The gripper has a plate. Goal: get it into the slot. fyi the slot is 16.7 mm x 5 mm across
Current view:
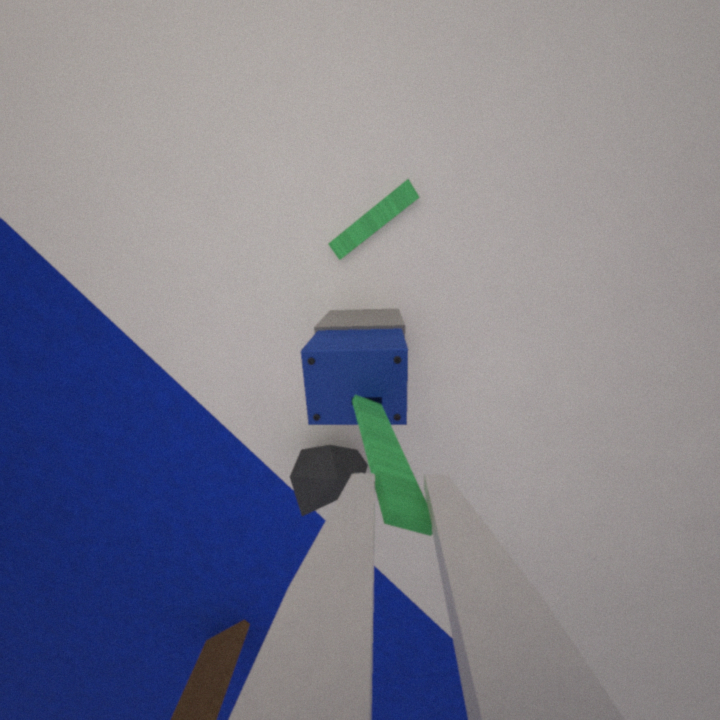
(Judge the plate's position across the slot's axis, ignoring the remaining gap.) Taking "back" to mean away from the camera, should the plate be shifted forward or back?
back
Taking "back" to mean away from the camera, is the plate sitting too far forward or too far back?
too far forward
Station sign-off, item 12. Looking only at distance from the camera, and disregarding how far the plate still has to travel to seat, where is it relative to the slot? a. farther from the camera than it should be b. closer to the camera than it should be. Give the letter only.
b
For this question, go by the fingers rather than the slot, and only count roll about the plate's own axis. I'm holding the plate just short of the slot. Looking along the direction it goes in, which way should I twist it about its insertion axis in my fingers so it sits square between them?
Counterclockwise
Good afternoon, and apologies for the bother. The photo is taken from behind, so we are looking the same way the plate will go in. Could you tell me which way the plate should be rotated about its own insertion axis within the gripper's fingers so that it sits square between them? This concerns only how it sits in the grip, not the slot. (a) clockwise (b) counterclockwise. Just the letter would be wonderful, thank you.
b
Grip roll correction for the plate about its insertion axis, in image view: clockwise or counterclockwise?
counterclockwise
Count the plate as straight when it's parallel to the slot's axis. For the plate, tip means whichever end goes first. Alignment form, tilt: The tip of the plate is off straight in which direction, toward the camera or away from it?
The tip is off straight by 2° away from the camera.
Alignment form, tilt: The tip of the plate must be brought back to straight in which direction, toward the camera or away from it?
The tip must be brought back 2° toward the camera.
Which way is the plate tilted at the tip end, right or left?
Left
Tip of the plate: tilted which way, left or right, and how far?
12° to the left
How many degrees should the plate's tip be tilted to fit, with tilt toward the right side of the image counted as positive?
12°
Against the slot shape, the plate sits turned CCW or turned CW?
CW
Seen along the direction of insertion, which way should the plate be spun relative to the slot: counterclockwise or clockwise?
It should be spun counterclockwise.
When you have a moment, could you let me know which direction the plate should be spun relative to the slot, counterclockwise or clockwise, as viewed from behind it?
Counterclockwise
